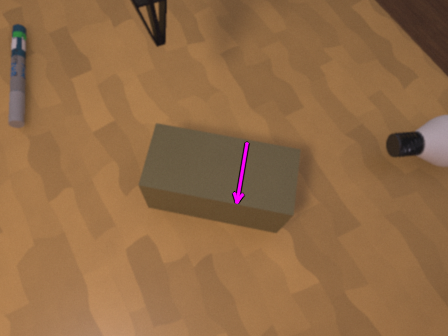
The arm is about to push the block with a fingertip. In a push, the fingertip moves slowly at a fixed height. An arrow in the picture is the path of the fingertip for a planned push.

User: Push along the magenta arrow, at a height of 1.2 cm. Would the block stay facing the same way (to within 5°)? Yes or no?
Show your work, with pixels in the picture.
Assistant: The push goes from (247, 143) to (237, 201).
In the picture, it goes mostly down.
The center of mass is at (218, 180). Projected to the push's height, it's at (217, 188).
The push's line passes right of the center of mass.
Pushing down, right of the center of mass, turns it clockwise.
Answer: No
